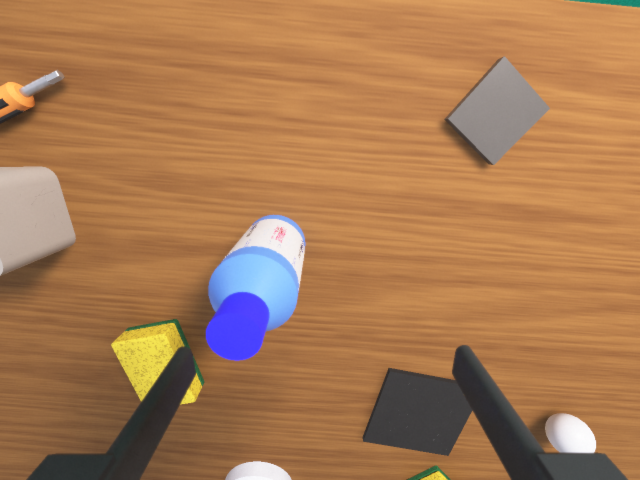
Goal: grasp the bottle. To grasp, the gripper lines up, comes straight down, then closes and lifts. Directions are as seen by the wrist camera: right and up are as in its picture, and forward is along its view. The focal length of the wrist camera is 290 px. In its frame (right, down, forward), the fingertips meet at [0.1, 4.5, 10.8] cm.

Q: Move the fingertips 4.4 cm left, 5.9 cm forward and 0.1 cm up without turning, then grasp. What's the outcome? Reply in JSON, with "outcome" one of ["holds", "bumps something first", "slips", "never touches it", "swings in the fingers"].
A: {"outcome": "holds"}
